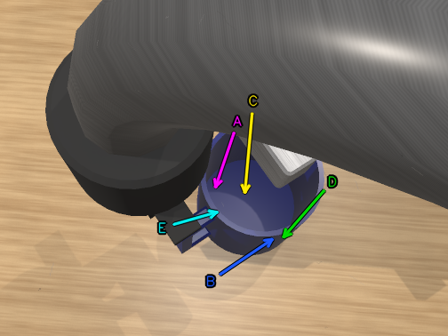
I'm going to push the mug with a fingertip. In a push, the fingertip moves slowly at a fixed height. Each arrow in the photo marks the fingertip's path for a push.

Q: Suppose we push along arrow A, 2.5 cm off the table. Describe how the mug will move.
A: It slides, and turns counterclockwise by about 30° (seen from above).
